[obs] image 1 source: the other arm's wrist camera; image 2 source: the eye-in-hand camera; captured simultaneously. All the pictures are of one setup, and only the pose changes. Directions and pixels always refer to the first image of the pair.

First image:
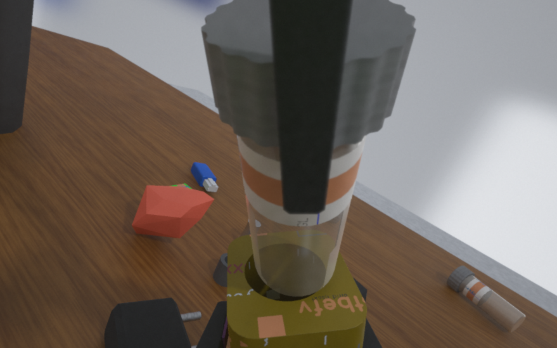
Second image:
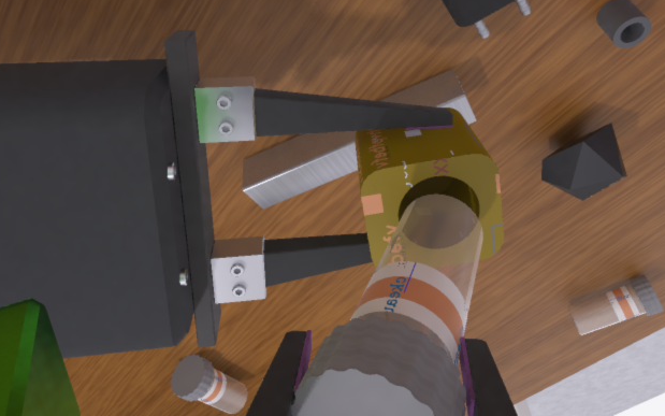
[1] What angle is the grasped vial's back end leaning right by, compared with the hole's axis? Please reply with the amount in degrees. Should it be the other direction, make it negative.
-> 1
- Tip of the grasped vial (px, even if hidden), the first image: (294, 257)
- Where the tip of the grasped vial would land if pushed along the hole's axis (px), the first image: (294, 269)
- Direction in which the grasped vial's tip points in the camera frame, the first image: [0.05, 0.72, 0.69]

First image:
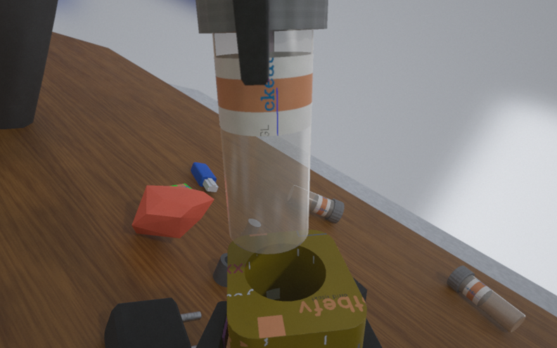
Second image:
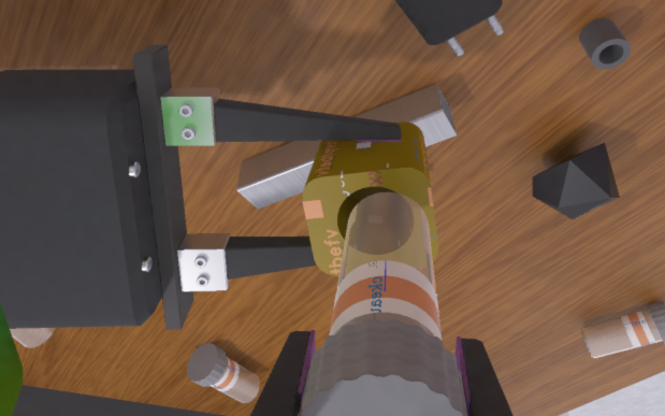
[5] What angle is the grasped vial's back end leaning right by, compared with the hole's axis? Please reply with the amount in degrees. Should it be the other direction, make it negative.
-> 0
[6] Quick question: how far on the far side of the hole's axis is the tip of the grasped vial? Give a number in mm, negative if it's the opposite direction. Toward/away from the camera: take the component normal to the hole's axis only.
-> 4.2
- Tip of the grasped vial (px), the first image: (268, 230)
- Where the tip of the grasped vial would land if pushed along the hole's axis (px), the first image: (269, 259)
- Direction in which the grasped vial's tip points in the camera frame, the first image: [0.04, 0.93, 0.37]
